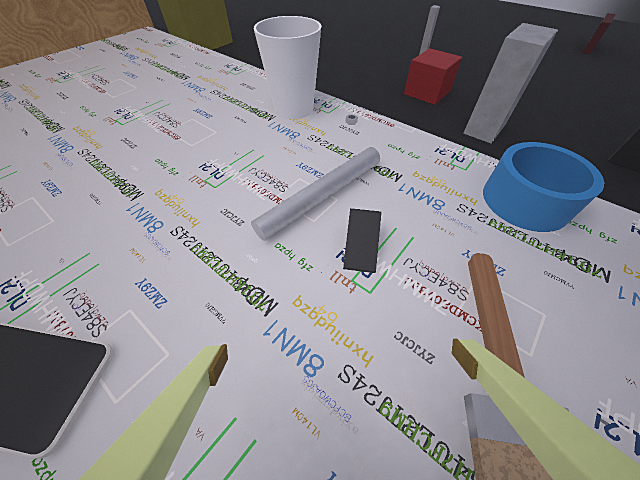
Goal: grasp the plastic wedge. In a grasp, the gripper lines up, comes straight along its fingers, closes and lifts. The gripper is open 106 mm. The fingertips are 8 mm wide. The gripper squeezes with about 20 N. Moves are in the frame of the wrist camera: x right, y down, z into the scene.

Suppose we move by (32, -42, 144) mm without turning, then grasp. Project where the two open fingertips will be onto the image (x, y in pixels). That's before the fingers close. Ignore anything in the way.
(308, 250) and (415, 248)

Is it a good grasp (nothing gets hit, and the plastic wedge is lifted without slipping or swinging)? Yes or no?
Yes
